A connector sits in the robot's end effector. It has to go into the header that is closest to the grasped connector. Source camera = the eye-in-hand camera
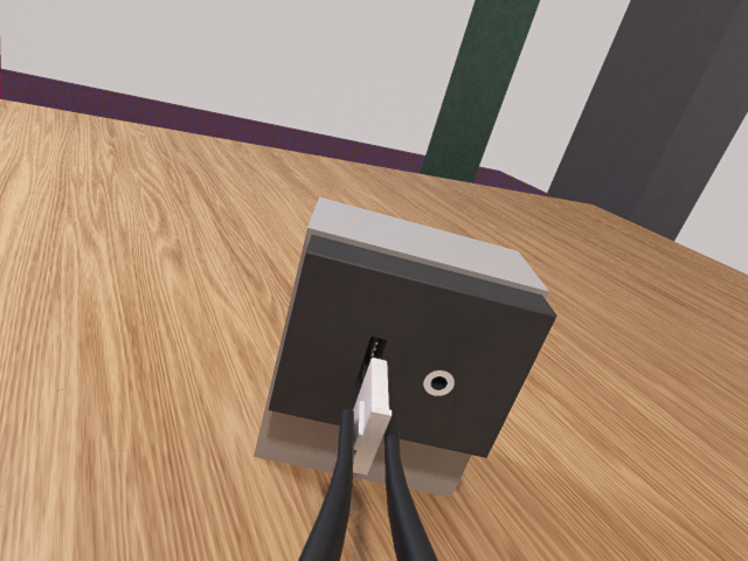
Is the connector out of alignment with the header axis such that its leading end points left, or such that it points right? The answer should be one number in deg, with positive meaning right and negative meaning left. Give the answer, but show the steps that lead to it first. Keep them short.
Leading end at [369, 386]
20 mm back along its center line: [369, 433]
If it were straight, that would be at [369, 428]
The difference has a component of 0.0 px left
At about 3.52 px/mm, that's 0.0 / 3.52 = 0.0 mm
Its tail end leans asin(0.0 / 20) = 0° that way
=> 0

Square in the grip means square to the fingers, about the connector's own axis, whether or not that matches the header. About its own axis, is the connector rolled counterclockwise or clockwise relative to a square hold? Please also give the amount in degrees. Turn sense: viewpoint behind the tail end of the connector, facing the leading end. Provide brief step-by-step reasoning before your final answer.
Across its leading end, its midline runs from [362, 384] to [377, 387]
Square in the fingers, that would run from [361, 386] to [377, 386]
So it's rolled about 16° clockwise
=> 16° clockwise

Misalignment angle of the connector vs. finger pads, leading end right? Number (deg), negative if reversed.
0

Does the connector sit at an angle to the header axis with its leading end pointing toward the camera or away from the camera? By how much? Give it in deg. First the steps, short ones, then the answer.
Leading end at [369, 386]
20 mm back along its center line: [369, 433]
If it were straight, that would be at [369, 428]
The difference has a component of 5.3 px away from the camera
At about 2.77 px/mm, that's 5.3 / 2.77 = 1.9 mm
Its tail end leans asin(1.9 / 20) = 5° that way, so its leading end points toward the camera
=> 5° toward

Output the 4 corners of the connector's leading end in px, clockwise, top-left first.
[371, 357], [387, 360], [367, 413], [353, 410]

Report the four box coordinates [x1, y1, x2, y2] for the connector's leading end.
[353, 357, 387, 413]

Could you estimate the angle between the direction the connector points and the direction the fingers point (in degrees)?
0

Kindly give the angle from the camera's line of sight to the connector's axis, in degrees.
42

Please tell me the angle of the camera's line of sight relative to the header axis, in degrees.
34

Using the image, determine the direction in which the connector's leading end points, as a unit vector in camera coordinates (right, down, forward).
[0.00, -0.50, 0.87]

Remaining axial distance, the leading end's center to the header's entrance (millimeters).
11.1 mm

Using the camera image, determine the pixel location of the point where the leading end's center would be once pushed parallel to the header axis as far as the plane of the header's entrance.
[369, 366]

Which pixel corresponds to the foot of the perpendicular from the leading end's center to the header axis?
[369, 386]
